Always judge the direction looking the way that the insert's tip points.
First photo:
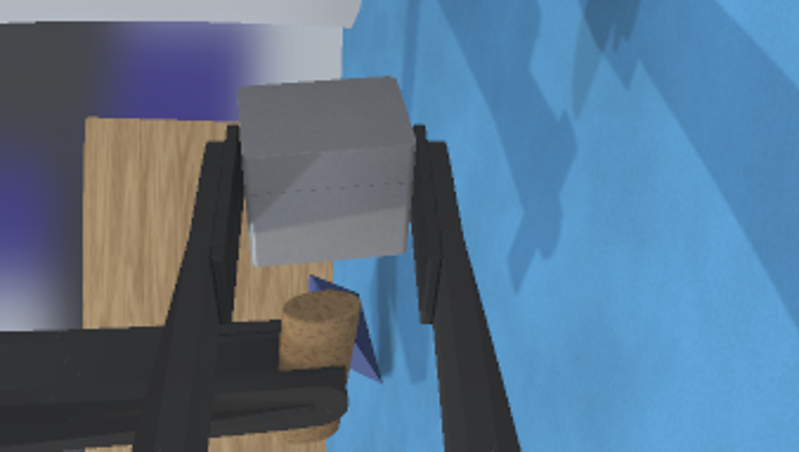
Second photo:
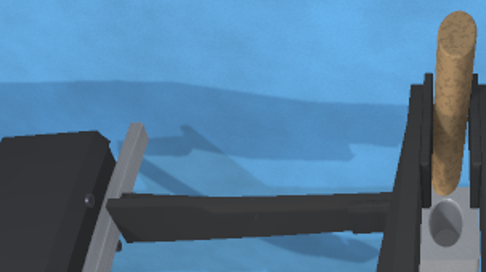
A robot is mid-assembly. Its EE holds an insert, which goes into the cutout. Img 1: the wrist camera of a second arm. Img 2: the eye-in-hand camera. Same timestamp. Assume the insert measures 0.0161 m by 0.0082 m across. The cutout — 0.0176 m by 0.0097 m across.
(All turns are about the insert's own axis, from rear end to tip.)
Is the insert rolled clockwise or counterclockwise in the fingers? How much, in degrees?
clockwise, 7°
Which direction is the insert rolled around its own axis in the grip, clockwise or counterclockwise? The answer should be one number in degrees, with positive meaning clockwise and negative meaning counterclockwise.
7
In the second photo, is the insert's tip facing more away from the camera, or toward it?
away
